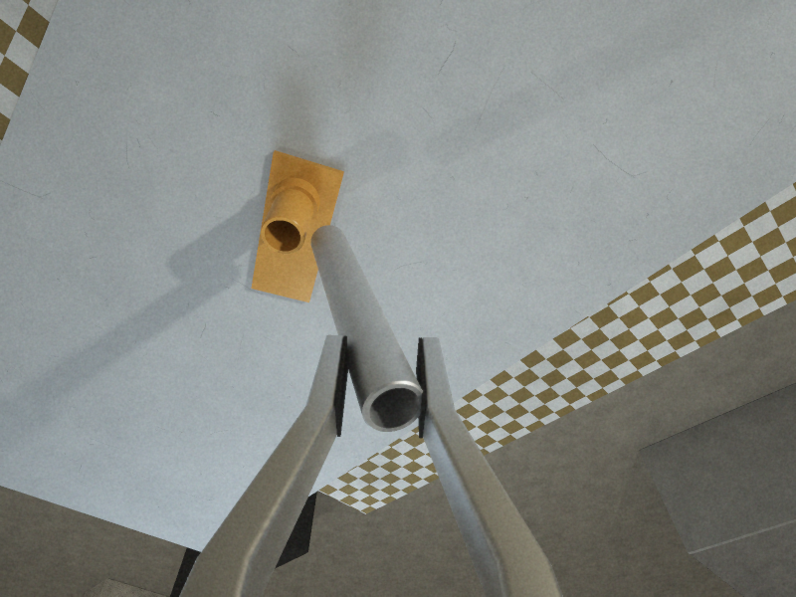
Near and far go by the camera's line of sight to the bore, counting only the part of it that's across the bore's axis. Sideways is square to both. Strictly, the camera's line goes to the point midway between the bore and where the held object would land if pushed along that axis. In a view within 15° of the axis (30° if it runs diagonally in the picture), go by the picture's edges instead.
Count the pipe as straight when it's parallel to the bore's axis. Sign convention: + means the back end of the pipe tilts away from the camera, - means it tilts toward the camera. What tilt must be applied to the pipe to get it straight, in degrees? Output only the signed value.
+14.3

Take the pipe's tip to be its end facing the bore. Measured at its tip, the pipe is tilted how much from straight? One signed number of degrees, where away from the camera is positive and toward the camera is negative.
+14.3°

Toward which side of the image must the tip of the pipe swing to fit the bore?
Right

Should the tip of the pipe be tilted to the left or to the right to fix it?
The tip should be tilted to the right.

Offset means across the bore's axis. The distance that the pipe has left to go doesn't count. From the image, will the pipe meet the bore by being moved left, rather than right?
Yes
